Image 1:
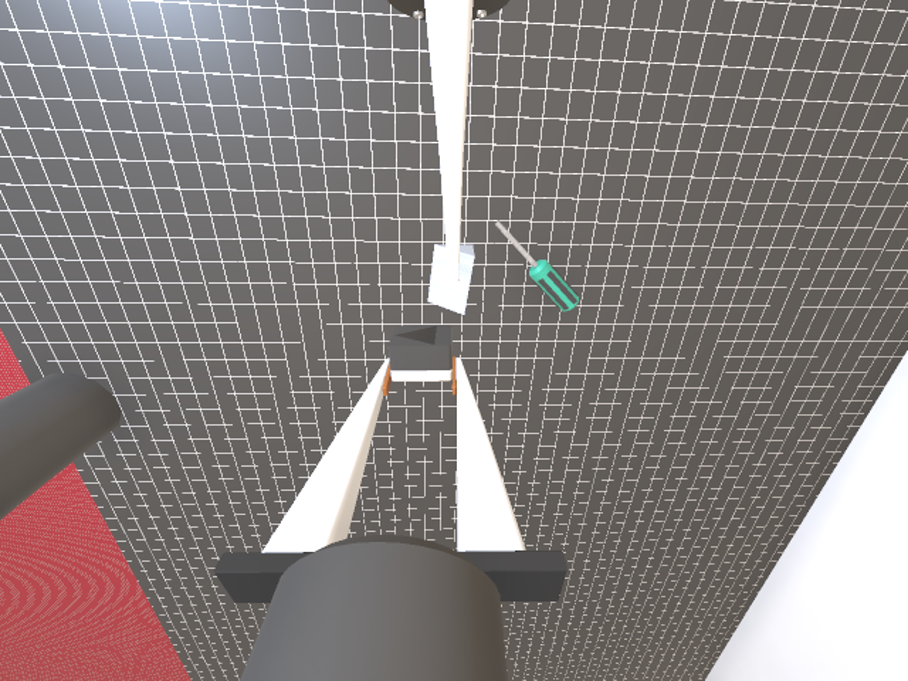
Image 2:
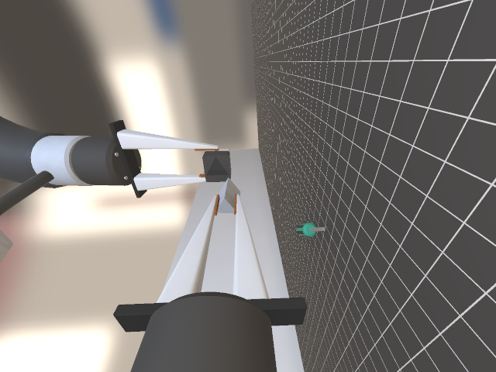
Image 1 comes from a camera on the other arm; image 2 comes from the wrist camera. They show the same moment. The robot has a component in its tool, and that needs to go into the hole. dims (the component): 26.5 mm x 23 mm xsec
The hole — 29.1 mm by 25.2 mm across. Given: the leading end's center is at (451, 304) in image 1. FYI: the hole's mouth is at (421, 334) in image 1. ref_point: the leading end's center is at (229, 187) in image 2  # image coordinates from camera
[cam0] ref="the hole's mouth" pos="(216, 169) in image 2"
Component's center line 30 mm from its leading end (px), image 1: (459, 258)
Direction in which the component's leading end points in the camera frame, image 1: [-0.15, 0.87, 0.47]
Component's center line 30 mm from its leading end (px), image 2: (226, 204)
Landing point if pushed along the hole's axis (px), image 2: (230, 181)
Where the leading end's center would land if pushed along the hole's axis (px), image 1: (452, 325)

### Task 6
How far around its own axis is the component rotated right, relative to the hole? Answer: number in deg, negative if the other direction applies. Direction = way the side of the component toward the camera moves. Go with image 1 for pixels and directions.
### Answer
0

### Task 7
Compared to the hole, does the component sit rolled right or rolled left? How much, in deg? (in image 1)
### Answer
0°

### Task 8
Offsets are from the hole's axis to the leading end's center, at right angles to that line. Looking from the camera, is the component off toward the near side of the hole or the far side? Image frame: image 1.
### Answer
Far side

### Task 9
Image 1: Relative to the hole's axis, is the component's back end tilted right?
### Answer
Yes

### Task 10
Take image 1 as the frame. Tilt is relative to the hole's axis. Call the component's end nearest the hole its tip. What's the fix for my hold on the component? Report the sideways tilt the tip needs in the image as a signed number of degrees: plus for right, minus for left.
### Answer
9°

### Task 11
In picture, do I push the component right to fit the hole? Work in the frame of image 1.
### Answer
No

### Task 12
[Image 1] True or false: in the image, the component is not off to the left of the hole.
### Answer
True
